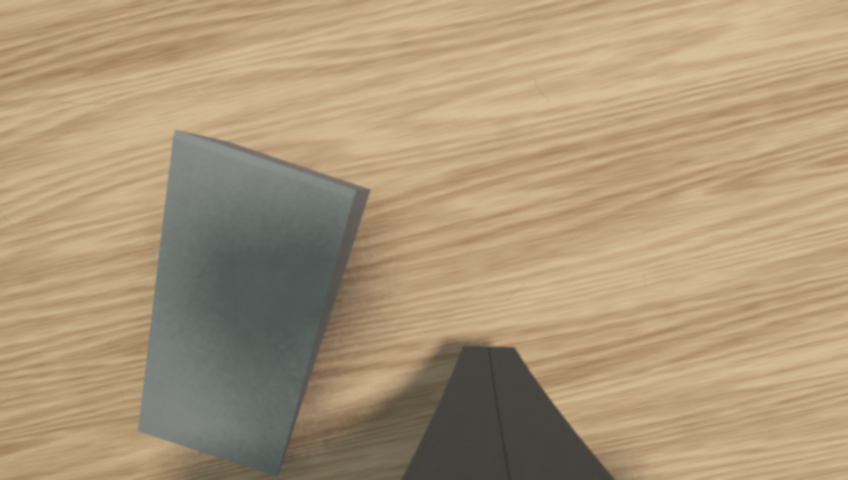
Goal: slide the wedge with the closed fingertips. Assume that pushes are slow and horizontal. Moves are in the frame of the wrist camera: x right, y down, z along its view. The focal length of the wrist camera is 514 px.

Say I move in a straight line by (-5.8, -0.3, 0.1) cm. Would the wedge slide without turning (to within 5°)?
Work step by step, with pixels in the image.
The push goes from (486, 361) to (268, 348).
In the image, it goes mostly left.
The center of mass is at (254, 278). Projected to the push's height, it's at (249, 281).
The push's line passes below the center of mass.
Pushing left, below the center of mass, turns it clockwise.
Answer: No.

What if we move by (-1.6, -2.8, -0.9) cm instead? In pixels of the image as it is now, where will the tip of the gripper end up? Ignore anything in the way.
(425, 259)
